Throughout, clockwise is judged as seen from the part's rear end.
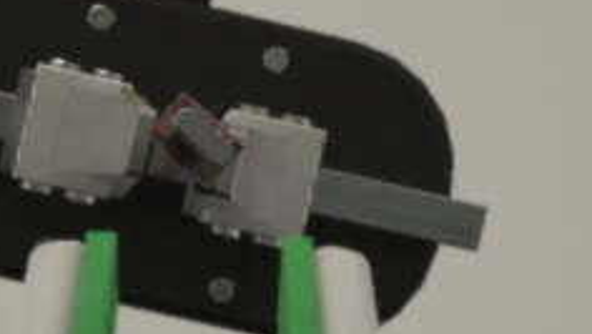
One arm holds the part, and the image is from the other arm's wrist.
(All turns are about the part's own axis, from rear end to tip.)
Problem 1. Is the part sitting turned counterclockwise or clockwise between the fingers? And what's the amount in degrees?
29° counterclockwise
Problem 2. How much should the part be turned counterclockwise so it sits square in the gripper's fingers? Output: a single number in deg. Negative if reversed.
-29
